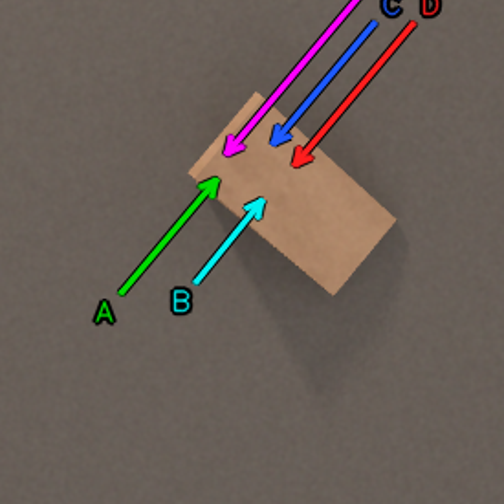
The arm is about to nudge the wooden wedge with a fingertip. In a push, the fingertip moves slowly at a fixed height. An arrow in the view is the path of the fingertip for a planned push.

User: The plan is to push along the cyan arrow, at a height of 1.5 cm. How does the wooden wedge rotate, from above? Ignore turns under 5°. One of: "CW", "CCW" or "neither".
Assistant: neither
